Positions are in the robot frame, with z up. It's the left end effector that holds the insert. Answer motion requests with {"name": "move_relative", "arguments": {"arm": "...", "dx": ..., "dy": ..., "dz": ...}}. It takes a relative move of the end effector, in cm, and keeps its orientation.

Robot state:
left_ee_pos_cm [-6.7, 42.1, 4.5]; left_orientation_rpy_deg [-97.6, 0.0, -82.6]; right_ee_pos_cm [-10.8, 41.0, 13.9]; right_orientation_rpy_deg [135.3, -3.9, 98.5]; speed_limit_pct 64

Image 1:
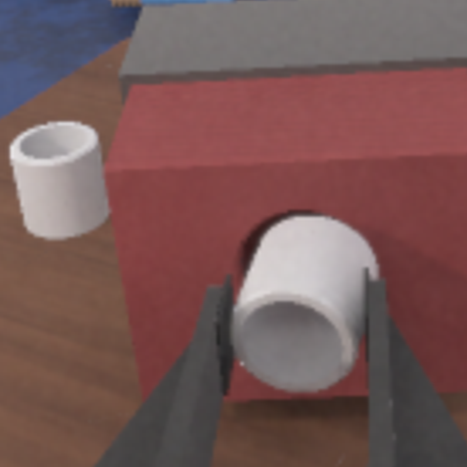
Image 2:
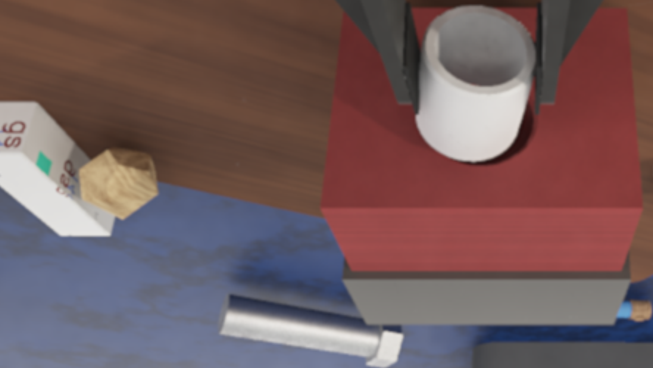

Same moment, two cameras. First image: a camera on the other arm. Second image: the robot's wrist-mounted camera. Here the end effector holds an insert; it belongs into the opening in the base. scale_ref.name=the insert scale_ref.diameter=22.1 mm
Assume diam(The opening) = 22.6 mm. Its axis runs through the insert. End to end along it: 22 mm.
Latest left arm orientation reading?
[-97.6, 0.0, -82.6]
